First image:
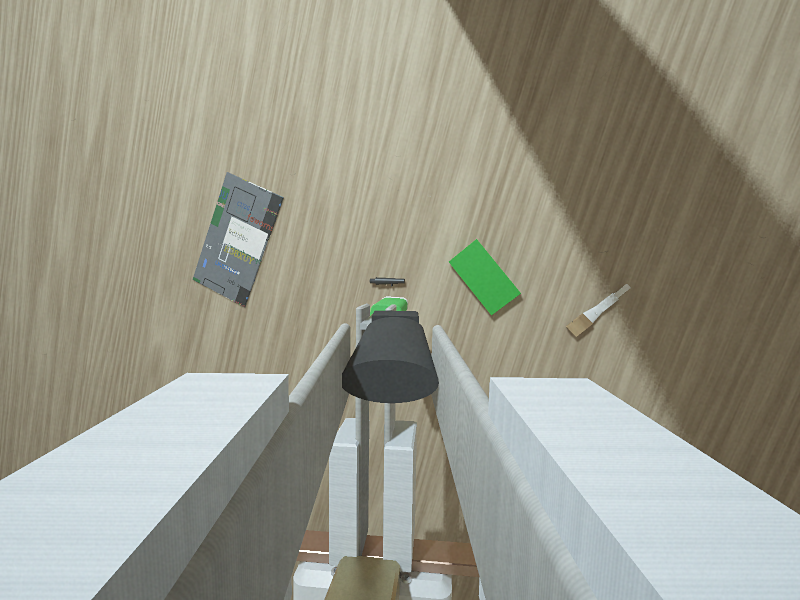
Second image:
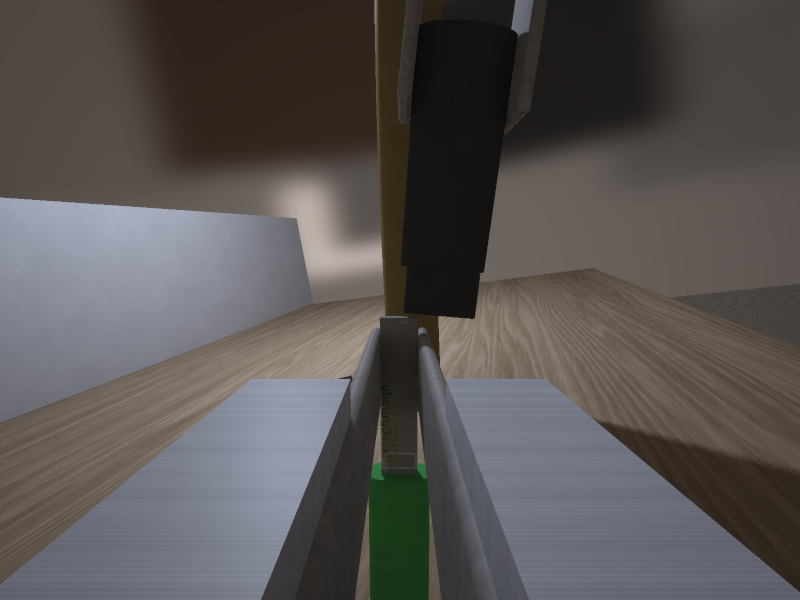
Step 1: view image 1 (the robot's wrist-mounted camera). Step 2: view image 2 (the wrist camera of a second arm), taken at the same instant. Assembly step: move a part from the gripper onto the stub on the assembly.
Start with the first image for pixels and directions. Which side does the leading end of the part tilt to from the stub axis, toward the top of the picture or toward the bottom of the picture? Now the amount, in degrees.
3° up
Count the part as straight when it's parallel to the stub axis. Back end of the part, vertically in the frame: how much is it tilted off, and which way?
3°, down
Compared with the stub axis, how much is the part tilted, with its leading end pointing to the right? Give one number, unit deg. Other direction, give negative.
-5
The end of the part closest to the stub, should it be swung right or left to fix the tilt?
It should be swung right.
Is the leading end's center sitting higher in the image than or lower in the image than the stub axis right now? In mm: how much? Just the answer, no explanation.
2.0 mm higher
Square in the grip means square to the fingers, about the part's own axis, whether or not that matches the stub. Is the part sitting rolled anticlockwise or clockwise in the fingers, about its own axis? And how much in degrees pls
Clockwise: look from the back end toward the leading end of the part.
0°
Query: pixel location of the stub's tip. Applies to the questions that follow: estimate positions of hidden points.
(371, 327)
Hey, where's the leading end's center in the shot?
(395, 323)
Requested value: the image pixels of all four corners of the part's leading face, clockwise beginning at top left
(373, 310), (418, 311), (417, 336), (373, 335)
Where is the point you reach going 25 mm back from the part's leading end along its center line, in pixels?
(394, 337)
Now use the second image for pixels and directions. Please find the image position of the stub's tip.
(399, 317)
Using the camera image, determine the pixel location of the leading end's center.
(437, 311)
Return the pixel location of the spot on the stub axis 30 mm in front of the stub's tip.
(398, 207)
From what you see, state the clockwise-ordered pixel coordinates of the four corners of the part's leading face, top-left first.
(403, 304), (468, 310), (475, 319), (403, 313)
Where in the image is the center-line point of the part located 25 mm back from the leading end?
(447, 222)
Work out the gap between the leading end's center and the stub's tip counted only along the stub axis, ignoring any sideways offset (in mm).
1.1
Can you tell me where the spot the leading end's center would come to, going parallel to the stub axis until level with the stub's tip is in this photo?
(437, 315)
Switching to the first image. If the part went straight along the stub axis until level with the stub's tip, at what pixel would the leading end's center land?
(396, 323)
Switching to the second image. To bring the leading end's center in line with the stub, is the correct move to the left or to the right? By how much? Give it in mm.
10.9 mm left
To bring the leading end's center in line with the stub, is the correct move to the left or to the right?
left
